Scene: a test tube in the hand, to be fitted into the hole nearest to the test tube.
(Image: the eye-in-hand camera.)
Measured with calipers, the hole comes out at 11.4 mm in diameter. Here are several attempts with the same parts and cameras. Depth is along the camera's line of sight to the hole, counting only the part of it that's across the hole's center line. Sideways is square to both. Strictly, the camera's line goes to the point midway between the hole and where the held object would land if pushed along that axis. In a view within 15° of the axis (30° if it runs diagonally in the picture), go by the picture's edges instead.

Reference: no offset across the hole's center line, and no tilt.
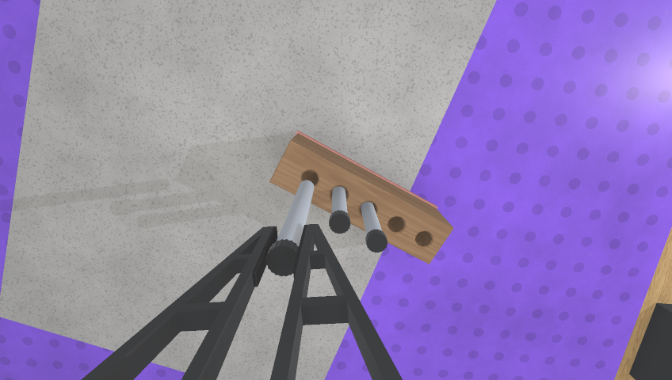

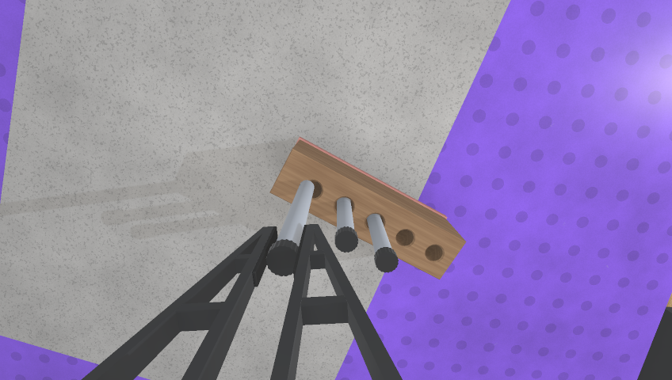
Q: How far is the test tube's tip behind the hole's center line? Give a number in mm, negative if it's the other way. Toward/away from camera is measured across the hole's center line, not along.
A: -1.9
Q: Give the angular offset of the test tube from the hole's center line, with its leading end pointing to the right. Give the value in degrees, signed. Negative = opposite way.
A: 0
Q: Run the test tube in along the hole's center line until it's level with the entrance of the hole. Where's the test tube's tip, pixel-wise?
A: (307, 185)

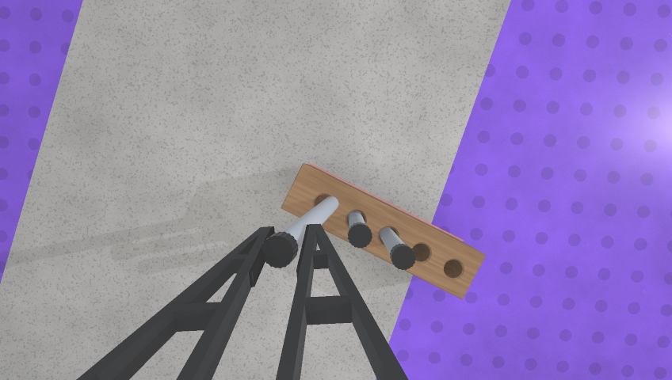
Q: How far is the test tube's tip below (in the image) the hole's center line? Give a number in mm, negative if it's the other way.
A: -0.6
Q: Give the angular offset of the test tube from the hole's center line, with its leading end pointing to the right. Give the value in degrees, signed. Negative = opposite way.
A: 9
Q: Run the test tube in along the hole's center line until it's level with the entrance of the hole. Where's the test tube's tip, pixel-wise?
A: (331, 203)

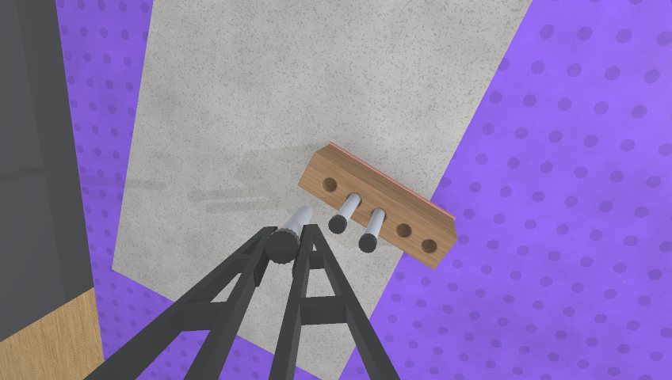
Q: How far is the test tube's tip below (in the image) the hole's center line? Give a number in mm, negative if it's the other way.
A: 0.6
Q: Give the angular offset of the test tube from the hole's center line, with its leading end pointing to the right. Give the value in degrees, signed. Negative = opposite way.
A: -14
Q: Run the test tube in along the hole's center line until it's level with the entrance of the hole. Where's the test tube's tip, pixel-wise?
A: (331, 186)

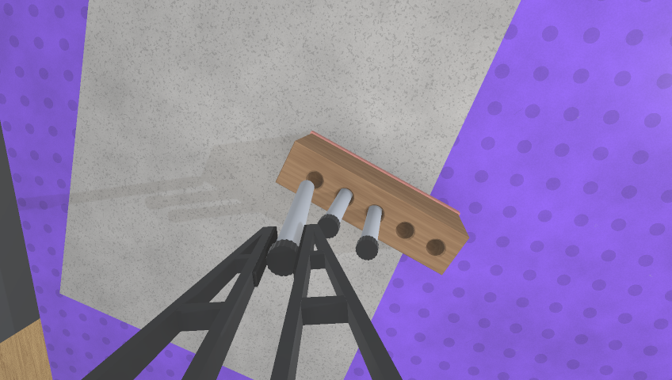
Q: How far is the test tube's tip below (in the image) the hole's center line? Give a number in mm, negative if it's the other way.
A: 0.0
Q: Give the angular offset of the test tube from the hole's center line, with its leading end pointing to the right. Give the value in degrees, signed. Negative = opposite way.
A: -10
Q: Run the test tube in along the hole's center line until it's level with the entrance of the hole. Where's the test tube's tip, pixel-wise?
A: (313, 180)

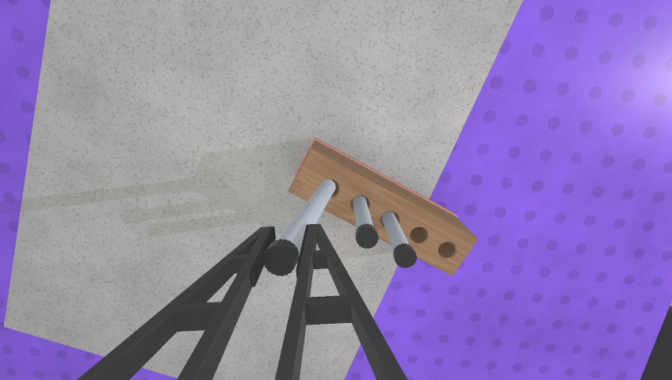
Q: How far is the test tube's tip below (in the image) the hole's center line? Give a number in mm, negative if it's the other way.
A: -4.7
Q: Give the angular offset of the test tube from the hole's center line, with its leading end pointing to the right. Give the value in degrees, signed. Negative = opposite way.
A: 9
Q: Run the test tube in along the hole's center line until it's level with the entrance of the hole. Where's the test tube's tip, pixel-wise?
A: (328, 181)

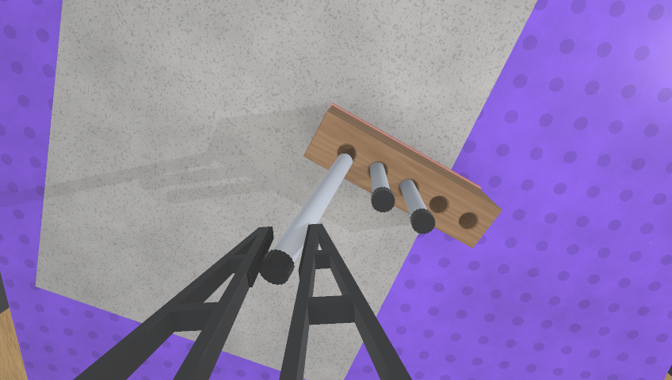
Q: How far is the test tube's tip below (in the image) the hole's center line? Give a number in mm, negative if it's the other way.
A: 0.6
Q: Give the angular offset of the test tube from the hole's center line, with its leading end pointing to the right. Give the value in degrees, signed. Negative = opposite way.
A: 12
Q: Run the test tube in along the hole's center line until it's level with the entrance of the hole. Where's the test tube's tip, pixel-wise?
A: (346, 155)

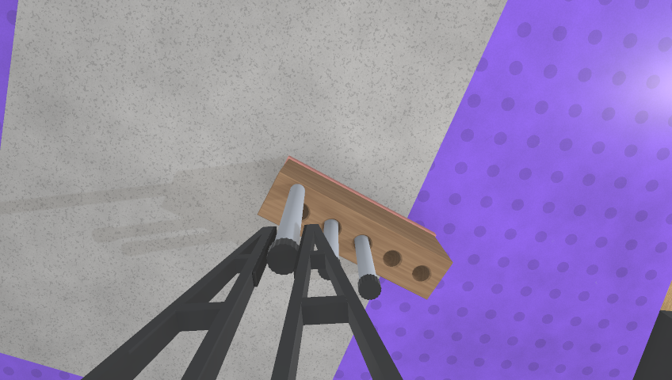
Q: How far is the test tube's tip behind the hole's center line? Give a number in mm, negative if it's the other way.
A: -13.0
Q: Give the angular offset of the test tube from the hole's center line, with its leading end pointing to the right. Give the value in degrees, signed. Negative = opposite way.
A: -3
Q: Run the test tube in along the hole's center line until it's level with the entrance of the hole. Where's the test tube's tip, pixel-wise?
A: (297, 190)
